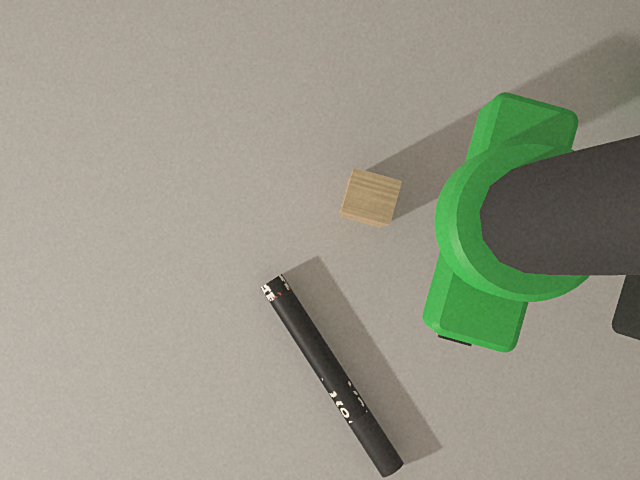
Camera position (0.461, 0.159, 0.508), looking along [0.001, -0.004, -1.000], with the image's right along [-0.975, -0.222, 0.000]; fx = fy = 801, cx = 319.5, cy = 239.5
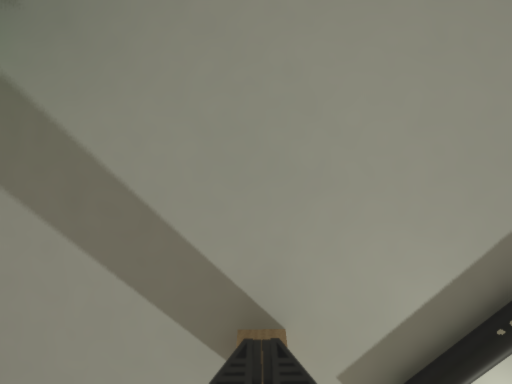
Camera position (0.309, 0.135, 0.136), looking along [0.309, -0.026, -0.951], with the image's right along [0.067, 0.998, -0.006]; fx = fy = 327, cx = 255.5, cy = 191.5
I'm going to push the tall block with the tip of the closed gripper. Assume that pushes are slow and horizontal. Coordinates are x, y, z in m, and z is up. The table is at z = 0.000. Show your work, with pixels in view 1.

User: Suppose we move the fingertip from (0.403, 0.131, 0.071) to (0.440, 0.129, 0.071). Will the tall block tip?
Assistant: Center of mass: (367, 200)
Path: (435, 215) to (370, 197)
The push is 0.071 m up, and the edge of the base is 0.013 m past the center of mass.
Tipping takes table friction over about 0.2, and most tables have more.
Answer: Yes
